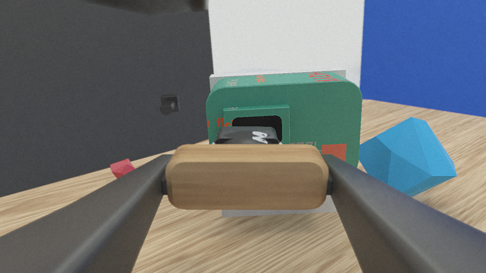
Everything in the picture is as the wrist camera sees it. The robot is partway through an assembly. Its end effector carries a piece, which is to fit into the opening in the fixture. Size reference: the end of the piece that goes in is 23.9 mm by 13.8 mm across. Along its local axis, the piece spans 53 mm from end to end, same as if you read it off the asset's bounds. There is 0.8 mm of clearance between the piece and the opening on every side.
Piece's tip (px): (247, 132)
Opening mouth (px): (257, 130)
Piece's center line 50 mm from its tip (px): (247, 181)
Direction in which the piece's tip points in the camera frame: [0.00, -0.32, 0.95]
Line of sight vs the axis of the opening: 18°
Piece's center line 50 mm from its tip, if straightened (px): (247, 181)
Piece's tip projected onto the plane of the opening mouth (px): (247, 121)
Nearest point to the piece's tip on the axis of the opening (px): (258, 142)
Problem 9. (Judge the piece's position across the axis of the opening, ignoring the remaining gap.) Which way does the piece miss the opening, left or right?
left
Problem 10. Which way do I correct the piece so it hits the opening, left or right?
right
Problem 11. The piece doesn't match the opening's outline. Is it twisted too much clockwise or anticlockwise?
clockwise
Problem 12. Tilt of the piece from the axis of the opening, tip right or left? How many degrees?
0°
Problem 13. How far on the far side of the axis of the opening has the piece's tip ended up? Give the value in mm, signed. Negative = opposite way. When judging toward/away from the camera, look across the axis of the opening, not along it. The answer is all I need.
-5.2
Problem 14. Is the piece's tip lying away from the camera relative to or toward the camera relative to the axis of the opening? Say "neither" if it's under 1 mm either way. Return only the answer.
Toward
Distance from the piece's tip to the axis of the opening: 7.2 mm
